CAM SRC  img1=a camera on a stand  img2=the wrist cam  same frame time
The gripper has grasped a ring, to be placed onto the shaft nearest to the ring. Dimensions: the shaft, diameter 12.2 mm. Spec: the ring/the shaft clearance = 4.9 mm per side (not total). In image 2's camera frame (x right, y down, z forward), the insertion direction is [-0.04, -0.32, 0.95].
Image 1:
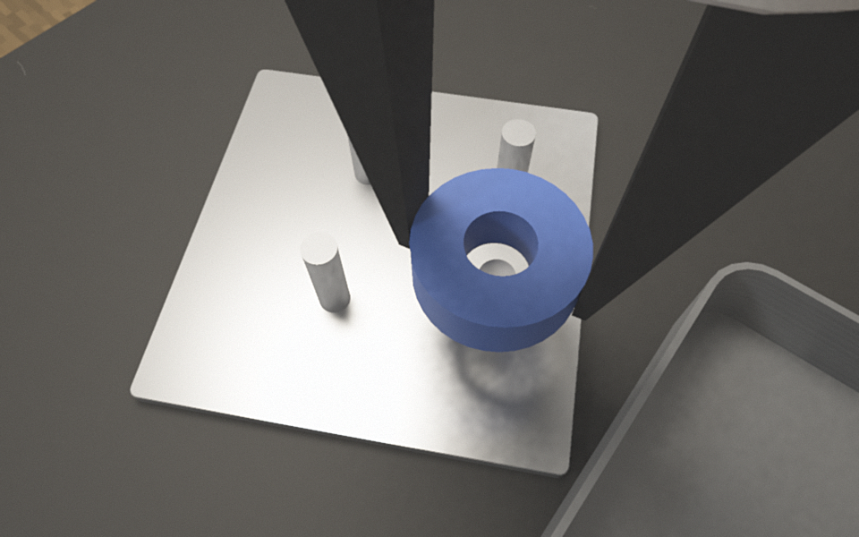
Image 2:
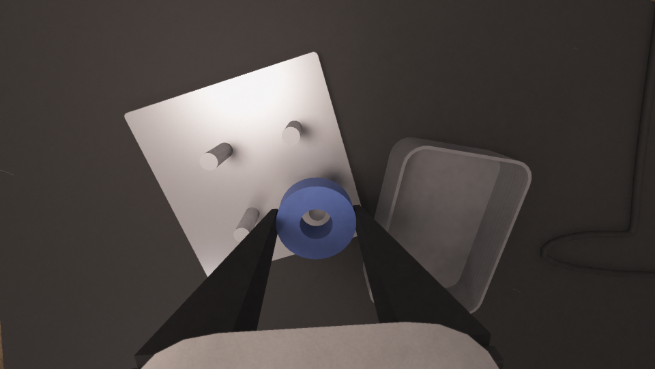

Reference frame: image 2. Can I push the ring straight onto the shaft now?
Yes. It's lined up and straight, so push it straight on.
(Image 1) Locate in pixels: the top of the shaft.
[497, 275]
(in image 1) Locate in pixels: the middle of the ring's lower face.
[495, 273]
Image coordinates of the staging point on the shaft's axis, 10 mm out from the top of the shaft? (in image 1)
[499, 261]
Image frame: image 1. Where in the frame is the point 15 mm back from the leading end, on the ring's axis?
[499, 250]
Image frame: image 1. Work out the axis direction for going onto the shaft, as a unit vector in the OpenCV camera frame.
[0.01, 0.46, 0.89]
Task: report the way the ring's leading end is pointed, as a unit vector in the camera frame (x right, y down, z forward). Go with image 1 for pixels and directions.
[0.01, 0.46, 0.89]
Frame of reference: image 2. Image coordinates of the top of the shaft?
[317, 213]
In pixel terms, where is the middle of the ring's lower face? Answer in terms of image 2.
[316, 212]
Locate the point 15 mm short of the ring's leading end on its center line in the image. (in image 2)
[316, 221]
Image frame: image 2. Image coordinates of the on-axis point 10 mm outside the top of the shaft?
[317, 218]
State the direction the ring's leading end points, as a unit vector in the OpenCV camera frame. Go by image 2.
[-0.04, -0.32, 0.95]
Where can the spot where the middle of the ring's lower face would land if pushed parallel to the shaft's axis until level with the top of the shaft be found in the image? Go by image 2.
[316, 212]
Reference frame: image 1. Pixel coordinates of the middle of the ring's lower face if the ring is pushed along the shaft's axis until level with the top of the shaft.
[495, 273]
